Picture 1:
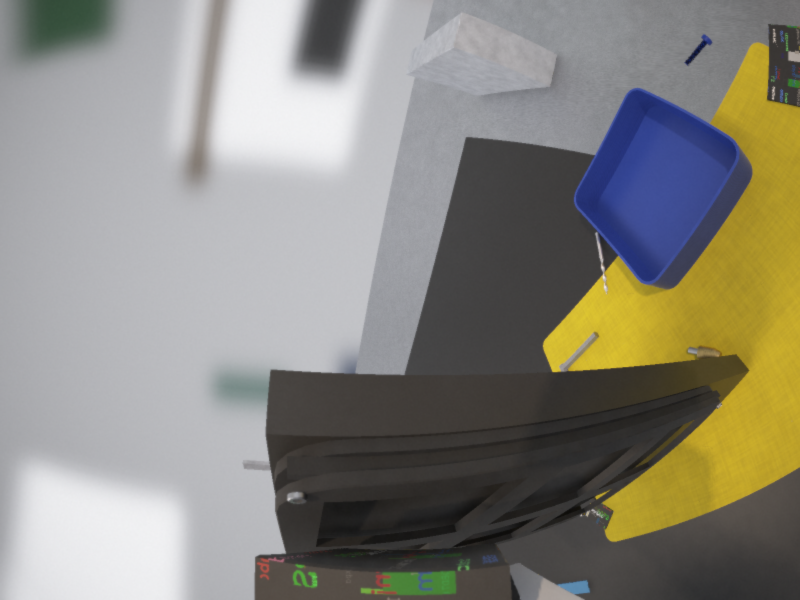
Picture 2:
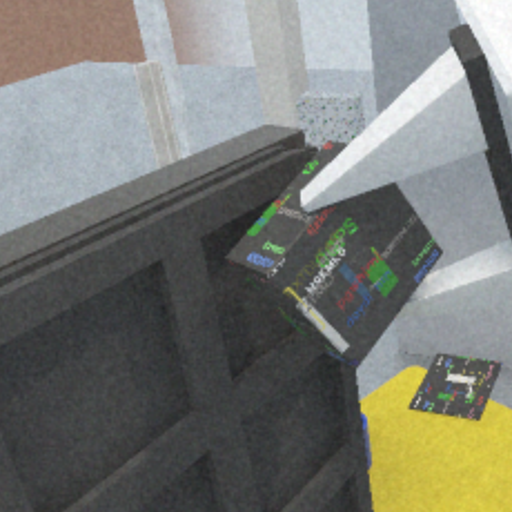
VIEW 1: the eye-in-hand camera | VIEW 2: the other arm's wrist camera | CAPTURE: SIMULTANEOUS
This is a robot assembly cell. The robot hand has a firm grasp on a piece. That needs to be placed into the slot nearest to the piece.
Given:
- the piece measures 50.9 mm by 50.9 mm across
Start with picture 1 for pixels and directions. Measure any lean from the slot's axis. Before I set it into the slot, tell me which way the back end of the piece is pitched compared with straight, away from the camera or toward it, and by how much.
Away from the camera by 13.4°
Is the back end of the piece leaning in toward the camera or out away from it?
away
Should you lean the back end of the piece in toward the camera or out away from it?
toward
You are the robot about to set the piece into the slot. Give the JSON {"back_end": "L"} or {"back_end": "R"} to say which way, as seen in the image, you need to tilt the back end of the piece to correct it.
{"back_end": "R"}
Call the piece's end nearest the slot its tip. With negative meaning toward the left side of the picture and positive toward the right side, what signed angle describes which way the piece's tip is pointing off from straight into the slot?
+9.5°
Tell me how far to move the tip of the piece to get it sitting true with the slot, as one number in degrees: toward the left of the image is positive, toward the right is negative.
9.5°
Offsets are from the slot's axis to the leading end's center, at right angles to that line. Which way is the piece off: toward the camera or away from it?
Toward the camera, 13.7 mm.
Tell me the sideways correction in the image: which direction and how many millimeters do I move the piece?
Right, 4.6 mm
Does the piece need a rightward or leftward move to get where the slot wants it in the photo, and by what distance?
Rightward, 4.6 mm
